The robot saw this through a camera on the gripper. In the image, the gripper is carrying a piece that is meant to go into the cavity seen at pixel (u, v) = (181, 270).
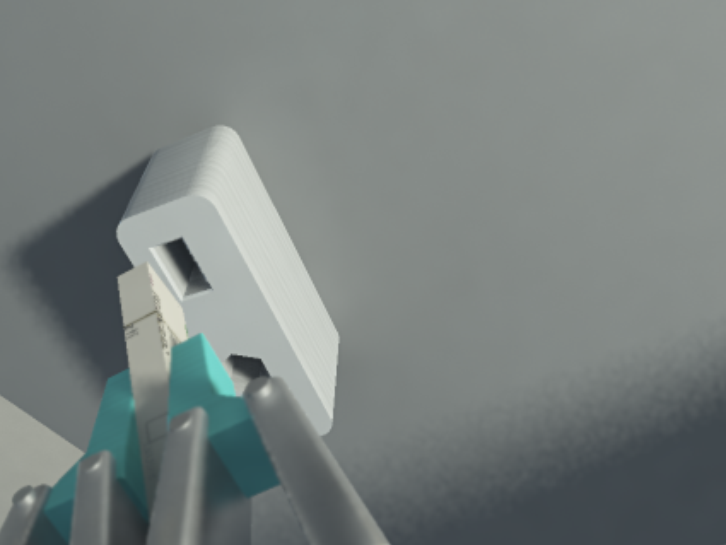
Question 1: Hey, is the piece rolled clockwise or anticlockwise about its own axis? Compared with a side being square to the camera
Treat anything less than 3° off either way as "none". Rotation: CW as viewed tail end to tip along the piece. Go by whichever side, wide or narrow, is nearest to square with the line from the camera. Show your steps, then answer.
Across its tip, its midline runs from [135, 299] to [164, 284]
Square to the camera, that would run from [133, 295] to [166, 289]
So it's rolled about 22° anticlockwise
Answer: anticlockwise
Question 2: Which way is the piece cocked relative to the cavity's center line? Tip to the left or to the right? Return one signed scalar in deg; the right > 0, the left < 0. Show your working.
Tip at [150, 292]
30 mm back along its center line: [165, 376]
If it were straight, that would be at [119, 371]
The difference has a component of 44.5 px to the right
At about 4.49 px/mm, that's 44.5 / 4.49 = 9.9 mm
Its tail end leans asin(9.9 / 30) = 19° that way, so its tip points to the left
Answer: -19
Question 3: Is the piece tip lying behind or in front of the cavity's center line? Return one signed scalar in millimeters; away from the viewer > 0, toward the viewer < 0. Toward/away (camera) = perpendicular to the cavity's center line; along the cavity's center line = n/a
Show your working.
Tip at [150, 292], cavity at [181, 270]
Gap along the axis ≈ 36.9 mm
Pushed straight in, it lands at [179, 216]
Its miss has a component of 49.9 px toward the viewer
Scale that way ≈ 2.82 px/mm
Offset = 49.9 / 2.82 = 17.7 mm
Answer: -17.7
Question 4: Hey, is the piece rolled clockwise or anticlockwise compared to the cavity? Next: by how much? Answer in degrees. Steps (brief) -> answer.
Across its tip, its midline runs from [135, 299] to [164, 284]
Matched to the cavity, that would run from [135, 299] to [164, 284]
So it's rolled about 0°
Answer: 0°
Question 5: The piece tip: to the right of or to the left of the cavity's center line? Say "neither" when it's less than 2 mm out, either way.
left
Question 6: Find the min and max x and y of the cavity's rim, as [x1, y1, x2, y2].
[152, 239, 210, 298]
